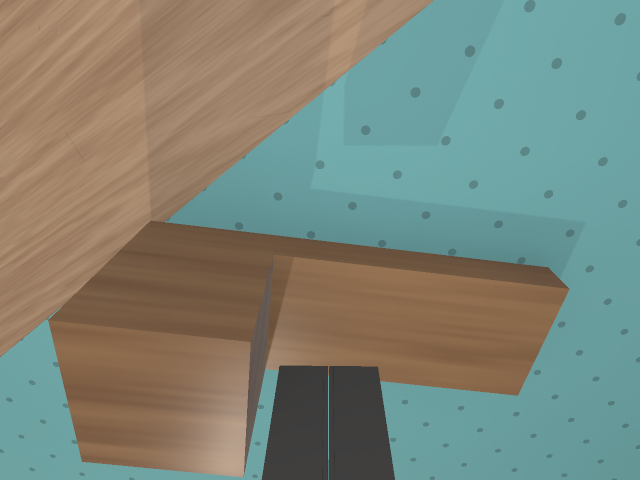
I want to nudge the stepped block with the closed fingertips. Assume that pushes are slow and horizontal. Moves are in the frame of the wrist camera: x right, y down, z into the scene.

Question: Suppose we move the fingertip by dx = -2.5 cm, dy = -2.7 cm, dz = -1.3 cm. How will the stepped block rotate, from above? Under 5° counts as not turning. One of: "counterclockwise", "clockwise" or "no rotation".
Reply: counterclockwise

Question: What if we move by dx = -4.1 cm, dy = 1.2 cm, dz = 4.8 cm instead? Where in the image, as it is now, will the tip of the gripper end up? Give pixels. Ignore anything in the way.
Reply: [224, 372]

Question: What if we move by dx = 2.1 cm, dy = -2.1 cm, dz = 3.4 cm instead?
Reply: [382, 295]

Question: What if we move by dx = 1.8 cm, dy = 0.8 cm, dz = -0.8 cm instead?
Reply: [399, 428]

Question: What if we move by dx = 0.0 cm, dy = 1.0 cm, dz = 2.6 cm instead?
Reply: [326, 387]

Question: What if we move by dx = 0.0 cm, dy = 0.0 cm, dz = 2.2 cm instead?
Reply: [327, 362]

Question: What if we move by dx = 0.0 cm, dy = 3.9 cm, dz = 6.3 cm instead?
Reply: [325, 422]

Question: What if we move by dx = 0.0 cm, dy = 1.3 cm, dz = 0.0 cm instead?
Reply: [329, 432]

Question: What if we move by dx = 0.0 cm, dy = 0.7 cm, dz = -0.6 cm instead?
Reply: [329, 421]
